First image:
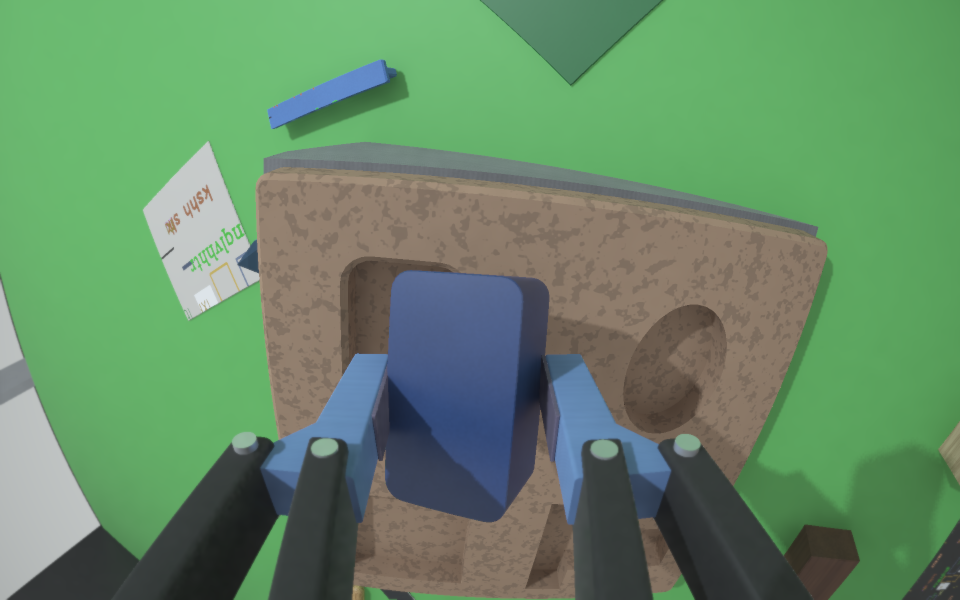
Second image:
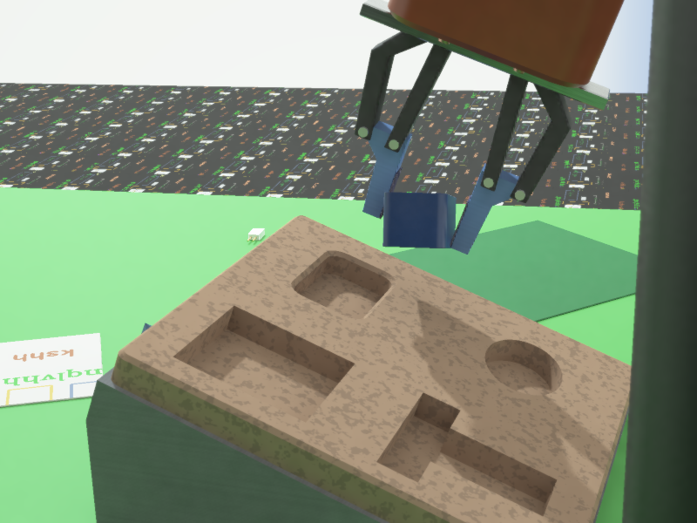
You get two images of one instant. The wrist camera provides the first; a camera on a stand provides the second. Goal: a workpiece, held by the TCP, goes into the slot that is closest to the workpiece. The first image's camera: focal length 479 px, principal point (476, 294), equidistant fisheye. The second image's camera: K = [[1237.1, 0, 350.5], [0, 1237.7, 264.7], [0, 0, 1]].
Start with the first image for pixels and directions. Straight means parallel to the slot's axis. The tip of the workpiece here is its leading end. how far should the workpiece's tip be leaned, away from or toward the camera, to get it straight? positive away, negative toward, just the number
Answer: -18.1°
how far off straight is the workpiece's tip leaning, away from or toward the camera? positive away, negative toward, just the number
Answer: +18.1°
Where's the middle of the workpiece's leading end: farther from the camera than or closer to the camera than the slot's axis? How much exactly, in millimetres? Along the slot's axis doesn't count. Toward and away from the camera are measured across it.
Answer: Closer, 12.3 mm
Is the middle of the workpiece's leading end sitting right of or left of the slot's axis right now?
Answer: Right
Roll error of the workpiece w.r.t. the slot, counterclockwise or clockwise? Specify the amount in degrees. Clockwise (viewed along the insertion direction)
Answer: Counterclockwise, 5.8°
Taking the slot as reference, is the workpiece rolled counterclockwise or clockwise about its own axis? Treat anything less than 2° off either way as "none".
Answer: Counterclockwise
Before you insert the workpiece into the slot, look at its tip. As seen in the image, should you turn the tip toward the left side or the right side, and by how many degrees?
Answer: The left side, 23.5 degrees
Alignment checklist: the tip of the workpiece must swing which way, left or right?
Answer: left
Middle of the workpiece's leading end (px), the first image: (486, 378)
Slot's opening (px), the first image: (401, 353)
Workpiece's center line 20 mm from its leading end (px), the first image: (455, 396)
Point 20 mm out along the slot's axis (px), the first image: (391, 389)
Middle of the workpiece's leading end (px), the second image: (419, 247)
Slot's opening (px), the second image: (345, 283)
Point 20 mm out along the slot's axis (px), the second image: (359, 246)
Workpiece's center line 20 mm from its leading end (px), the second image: (421, 204)
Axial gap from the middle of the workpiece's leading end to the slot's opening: 27.4 mm
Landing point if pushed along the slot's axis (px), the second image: (400, 297)
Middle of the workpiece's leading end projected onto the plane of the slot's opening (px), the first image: (485, 329)
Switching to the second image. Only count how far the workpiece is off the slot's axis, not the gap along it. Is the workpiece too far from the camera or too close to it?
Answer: Too far from the camera, by 6.6 mm.
